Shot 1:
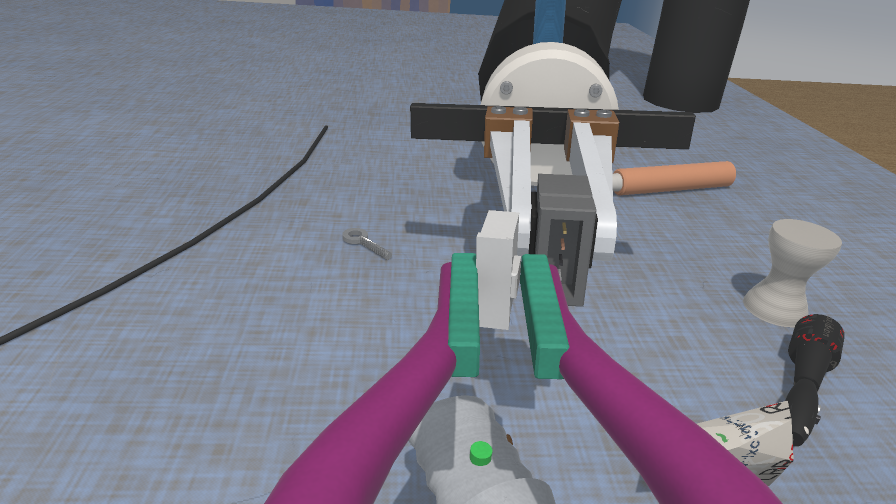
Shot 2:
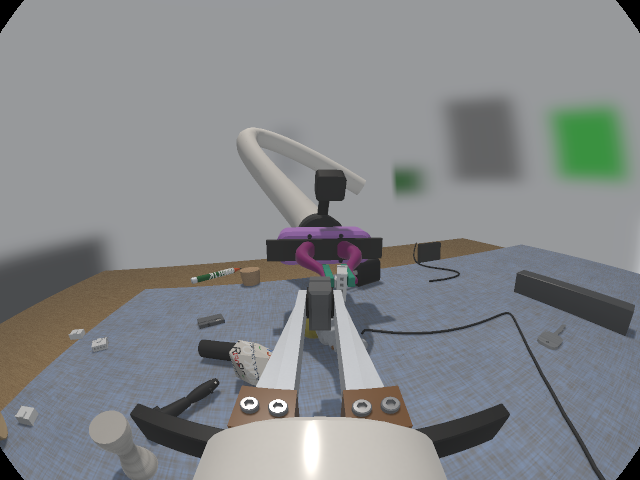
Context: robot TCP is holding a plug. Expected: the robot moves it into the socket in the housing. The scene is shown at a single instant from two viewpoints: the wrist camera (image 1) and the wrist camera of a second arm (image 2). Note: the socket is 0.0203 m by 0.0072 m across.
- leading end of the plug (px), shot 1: (502, 250)
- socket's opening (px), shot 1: (562, 259)
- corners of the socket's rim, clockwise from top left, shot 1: (550, 219), (583, 220), (573, 297), (543, 295)
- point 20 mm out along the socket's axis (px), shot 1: (568, 306)
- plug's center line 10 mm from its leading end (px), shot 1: (496, 272)
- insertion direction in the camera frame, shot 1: [0.12, -0.47, 0.88]
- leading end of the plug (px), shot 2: (341, 288)
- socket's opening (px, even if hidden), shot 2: (320, 294)
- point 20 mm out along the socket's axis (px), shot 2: (320, 283)
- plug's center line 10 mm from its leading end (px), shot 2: (341, 282)
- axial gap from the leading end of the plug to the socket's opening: 3.5 mm
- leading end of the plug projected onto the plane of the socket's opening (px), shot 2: (341, 290)
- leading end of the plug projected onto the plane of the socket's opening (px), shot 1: (503, 243)
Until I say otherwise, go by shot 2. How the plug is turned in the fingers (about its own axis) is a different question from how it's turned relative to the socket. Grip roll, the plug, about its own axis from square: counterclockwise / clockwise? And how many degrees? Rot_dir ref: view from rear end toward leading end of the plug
1° counterclockwise
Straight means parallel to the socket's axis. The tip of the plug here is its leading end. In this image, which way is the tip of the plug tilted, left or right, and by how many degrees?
Left, 5 degrees
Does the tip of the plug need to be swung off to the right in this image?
Yes.
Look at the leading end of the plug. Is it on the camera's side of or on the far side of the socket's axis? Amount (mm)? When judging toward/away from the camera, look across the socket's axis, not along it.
1.6 mm to the camera's side
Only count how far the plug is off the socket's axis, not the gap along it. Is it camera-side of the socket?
Yes.
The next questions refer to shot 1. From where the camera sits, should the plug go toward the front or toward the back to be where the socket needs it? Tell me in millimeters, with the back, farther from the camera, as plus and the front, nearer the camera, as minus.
+4.5 mm
